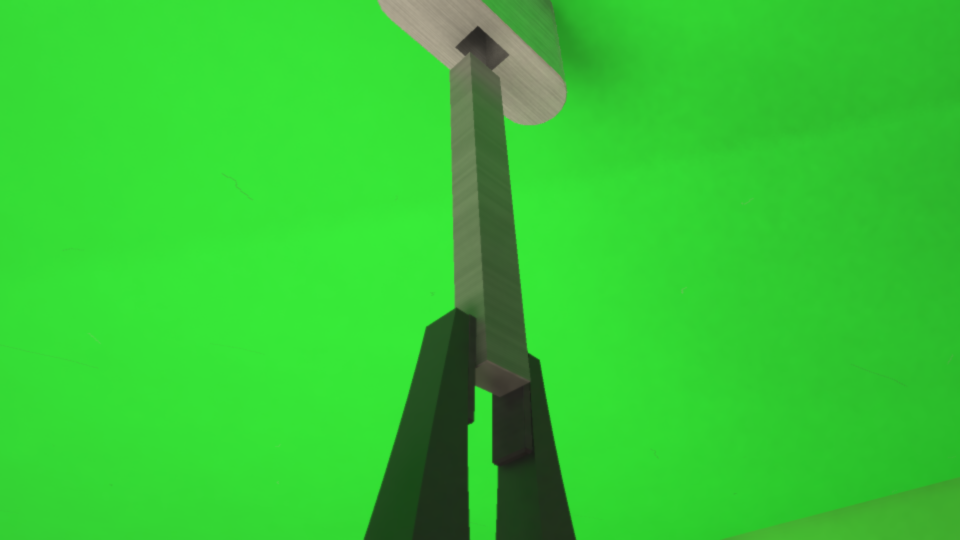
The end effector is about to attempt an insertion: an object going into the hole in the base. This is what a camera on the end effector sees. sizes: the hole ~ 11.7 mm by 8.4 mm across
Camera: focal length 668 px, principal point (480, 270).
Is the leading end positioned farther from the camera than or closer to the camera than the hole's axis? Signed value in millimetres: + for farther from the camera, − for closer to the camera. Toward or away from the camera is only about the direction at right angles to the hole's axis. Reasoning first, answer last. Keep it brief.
Leading end at (474, 73), hole at (482, 51)
Gap along the axis ≈ 7.1 mm
Pushed straight in, it lands at (474, 58)
Its miss has a component of 7.1 px farther from the camera
Scale that way ≈ 3.46 px/mm
Offset = 7.1 / 3.46 = 2.1 mm
=> +2.1

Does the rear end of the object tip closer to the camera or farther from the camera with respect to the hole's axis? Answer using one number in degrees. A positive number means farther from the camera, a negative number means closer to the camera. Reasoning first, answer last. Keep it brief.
If it were straight, the object would be seen about 33° from end-on
It's seen about 35° from end-on
Its rear end leans 35 - 33 = 2° farther from the camera, so its leading end points closer to the camera
=> +2

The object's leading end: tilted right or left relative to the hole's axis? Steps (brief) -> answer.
Leading end at (474, 73)
50 mm back along its center line: (483, 217)
If it were straight, that would be at (476, 210)
The difference has a component of 7.3 px right
At about 4.86 px/mm, that's 7.3 / 4.86 = 1.5 mm
Its rear end leans asin(1.5 / 50) = 2° that way, so its leading end points left
=> left

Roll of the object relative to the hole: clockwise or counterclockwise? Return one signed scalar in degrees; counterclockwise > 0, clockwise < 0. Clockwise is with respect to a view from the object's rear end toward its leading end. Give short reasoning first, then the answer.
Across its leading end, its midline runs from (464, 82) to (485, 64)
Matched to the hole, that would run from (464, 82) to (485, 64)
So it's rolled about 0°
=> 0

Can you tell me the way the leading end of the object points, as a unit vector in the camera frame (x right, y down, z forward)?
[-0.04, -0.78, 0.63]

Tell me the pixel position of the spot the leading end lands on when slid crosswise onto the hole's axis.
(482, 66)
